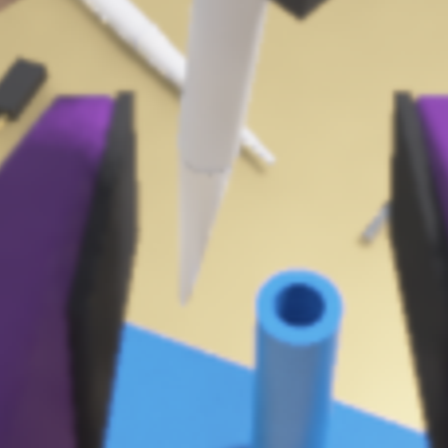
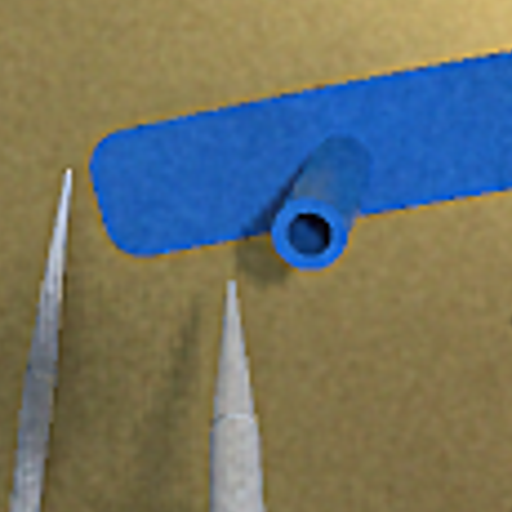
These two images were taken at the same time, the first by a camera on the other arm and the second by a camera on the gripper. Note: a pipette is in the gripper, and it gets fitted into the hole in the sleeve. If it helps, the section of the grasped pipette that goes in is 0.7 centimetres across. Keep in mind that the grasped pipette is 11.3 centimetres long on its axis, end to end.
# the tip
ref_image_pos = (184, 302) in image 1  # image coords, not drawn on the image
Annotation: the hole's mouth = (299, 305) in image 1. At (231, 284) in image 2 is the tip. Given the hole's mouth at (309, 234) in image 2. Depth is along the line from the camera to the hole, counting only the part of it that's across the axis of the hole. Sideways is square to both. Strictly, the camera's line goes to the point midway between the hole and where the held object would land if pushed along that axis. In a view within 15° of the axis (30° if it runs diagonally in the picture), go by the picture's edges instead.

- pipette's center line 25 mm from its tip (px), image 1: (194, 232)
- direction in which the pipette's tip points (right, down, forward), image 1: [-0.10, 0.56, 0.82]
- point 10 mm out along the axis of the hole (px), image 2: (301, 251)
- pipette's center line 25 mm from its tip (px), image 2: (232, 353)
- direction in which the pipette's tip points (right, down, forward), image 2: [-0.13, -0.50, 0.86]
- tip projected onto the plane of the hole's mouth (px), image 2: (231, 284)
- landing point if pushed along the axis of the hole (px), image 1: (184, 303)

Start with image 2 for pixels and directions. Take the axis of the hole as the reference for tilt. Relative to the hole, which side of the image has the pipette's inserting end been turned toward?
Left

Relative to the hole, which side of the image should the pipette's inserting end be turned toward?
Right

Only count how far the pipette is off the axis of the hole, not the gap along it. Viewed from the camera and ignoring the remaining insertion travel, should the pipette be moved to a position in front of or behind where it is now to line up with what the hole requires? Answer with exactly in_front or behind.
in_front

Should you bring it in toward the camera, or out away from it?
In toward the camera

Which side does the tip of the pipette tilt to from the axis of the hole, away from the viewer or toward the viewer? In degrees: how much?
toward, 2°

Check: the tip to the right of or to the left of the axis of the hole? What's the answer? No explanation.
left

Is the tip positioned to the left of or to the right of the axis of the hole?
left

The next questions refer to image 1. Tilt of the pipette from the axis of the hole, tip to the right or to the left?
left

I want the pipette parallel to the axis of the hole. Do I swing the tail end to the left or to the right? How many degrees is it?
left, 5°
